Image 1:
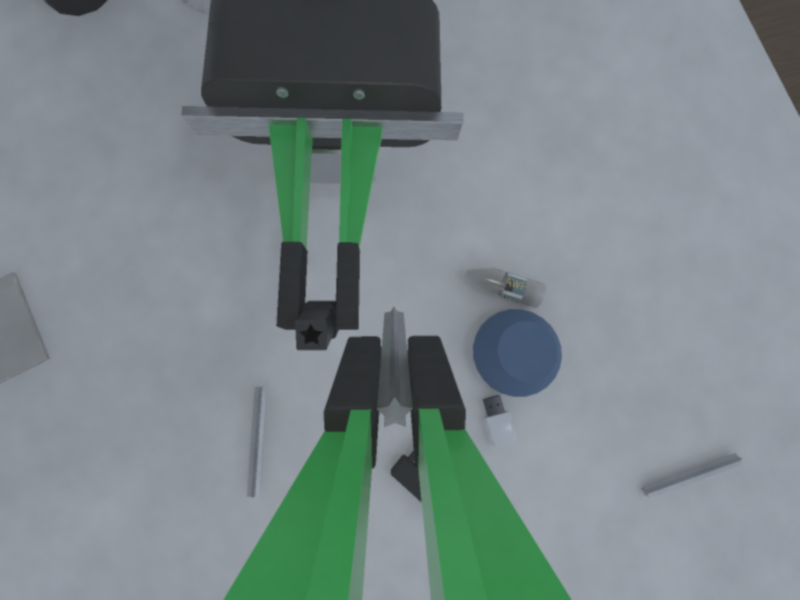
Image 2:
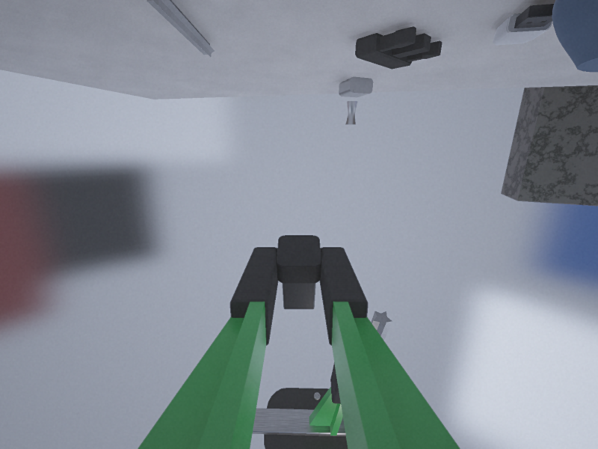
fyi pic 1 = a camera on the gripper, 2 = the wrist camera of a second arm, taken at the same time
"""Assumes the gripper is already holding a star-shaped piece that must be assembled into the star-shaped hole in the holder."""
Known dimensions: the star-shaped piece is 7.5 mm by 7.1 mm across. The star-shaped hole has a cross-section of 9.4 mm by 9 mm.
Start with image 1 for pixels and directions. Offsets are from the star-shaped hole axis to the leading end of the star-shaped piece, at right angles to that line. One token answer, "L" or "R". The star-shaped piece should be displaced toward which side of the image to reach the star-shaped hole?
L

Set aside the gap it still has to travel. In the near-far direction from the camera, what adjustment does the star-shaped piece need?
Move it farther from the camera.

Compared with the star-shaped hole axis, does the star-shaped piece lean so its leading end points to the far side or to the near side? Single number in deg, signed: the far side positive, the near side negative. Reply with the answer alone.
-2

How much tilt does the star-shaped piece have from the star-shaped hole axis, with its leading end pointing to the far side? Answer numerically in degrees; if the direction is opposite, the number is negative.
-2
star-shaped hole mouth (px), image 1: (311, 335)
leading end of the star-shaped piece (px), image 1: (394, 315)
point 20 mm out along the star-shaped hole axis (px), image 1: (299, 353)
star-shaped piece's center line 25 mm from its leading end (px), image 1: (394, 338)
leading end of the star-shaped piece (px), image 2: (382, 318)
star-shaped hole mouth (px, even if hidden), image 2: (298, 296)
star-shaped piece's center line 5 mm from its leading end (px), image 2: (379, 324)
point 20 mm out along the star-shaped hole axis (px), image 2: (298, 322)
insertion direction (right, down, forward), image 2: [0.00, -0.78, -0.63]
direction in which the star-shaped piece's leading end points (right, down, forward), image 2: [0.01, -0.76, -0.65]
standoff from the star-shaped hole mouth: 2.1 mm
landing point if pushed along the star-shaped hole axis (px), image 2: (383, 315)
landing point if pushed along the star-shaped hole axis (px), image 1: (393, 314)
